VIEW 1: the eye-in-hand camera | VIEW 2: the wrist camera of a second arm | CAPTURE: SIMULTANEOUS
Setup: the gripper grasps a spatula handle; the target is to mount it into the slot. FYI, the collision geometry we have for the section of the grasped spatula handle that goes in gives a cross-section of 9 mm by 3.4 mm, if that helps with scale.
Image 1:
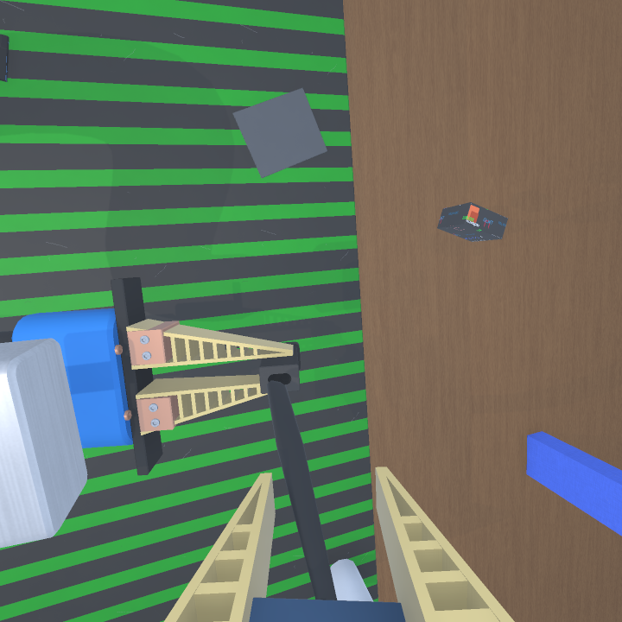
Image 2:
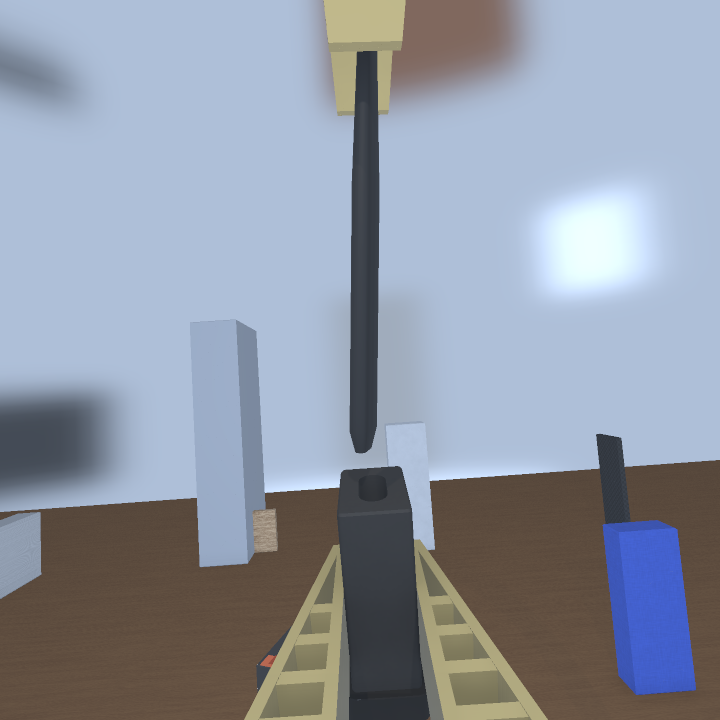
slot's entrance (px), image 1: (279, 379)
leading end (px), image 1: (275, 383)
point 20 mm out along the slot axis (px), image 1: (278, 395)
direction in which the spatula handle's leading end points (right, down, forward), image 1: [-0.19, -0.21, 0.96]
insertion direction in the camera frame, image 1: [-0.06, -0.14, 0.99]
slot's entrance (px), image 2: (372, 487)
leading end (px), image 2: (363, 449)
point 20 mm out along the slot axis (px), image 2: (365, 388)
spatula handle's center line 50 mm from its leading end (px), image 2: (366, 181)
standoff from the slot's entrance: 8 mm
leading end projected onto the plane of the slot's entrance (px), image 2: (366, 491)
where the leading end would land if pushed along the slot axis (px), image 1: (276, 377)
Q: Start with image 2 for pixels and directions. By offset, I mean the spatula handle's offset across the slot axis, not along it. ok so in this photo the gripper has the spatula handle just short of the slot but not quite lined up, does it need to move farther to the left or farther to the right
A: farther to the right
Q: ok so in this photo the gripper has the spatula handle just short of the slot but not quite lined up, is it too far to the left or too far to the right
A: too far to the left
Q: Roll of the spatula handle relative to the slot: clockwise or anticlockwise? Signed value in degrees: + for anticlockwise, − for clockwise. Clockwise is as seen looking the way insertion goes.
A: -19
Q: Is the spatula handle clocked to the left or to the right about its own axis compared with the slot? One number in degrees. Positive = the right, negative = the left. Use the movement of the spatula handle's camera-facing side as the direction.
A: -19
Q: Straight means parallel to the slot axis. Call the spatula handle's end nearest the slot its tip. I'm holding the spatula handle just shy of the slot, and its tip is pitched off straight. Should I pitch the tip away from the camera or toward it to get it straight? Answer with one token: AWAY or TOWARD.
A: AWAY
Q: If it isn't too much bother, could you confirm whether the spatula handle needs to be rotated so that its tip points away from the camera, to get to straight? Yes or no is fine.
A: Yes
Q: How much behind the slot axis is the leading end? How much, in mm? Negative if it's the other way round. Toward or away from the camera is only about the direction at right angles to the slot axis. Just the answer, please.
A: -2
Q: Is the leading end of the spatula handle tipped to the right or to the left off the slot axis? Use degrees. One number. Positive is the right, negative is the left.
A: -5
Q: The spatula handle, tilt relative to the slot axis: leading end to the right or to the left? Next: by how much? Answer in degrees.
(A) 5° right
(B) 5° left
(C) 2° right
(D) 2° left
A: B
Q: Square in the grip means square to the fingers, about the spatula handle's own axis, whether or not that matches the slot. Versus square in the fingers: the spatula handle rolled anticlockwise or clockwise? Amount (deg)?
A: clockwise, 19°
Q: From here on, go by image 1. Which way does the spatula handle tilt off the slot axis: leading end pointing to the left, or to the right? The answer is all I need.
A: left
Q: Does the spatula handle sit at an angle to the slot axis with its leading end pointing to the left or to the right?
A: left
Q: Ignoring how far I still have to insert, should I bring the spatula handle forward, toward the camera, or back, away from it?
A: I should bring it back.
